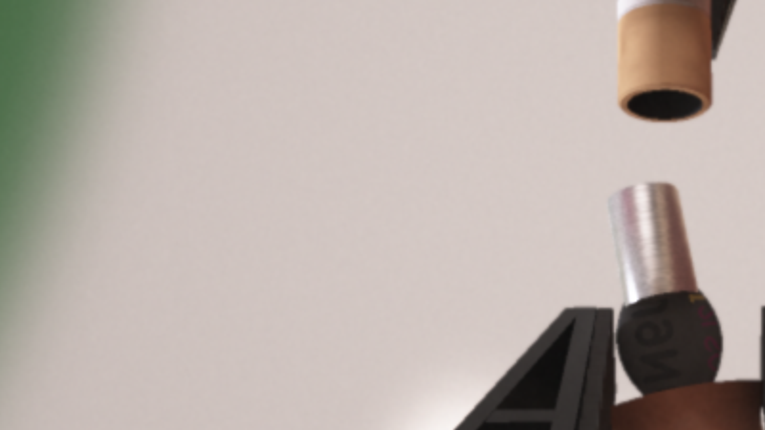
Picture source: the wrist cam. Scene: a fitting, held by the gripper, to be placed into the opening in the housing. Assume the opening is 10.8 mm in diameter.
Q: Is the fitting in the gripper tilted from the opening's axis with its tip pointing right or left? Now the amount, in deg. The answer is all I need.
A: 10 degrees left

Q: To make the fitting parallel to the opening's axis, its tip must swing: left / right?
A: Right

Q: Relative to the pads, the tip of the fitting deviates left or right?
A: Left

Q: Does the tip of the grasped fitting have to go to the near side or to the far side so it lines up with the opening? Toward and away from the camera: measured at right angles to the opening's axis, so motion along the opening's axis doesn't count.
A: Far side

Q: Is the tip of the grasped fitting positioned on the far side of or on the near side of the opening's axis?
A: Near side

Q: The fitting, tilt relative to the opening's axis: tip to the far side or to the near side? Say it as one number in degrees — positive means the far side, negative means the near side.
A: 0
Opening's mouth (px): [665, 105]
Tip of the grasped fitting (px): [642, 195]
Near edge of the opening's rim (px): [665, 89]
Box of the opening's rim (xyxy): [626, 89, 703, 120]
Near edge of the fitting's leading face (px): [641, 183]
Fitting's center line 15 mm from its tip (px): [663, 306]
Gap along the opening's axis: 17 mm
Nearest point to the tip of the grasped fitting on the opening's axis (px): [665, 216]
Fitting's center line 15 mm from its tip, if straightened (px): [642, 308]
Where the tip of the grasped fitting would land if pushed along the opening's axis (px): [642, 78]
